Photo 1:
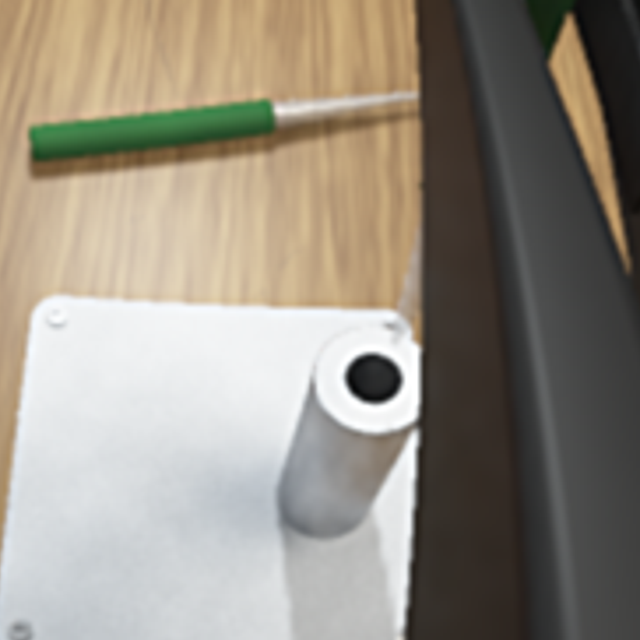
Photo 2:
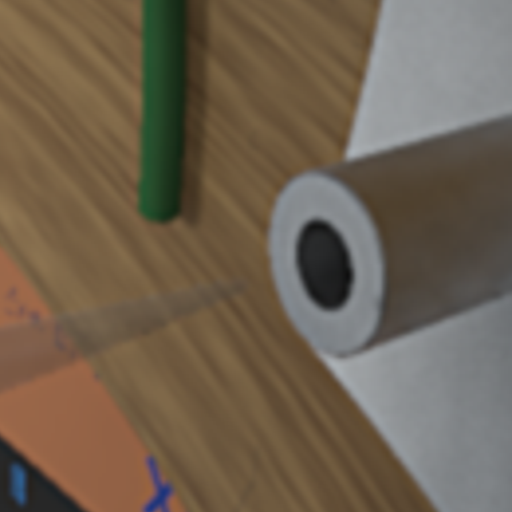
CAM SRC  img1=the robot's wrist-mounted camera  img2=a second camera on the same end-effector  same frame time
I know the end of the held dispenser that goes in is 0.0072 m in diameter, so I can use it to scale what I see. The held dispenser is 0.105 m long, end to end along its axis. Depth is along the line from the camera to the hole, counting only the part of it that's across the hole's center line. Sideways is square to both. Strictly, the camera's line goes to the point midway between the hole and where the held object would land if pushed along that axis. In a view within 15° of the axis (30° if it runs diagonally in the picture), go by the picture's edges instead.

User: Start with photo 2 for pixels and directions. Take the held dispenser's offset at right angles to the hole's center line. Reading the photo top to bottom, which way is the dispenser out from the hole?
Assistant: Toward the top

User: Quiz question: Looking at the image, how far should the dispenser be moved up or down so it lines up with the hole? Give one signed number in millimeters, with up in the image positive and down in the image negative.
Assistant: -0.7 mm
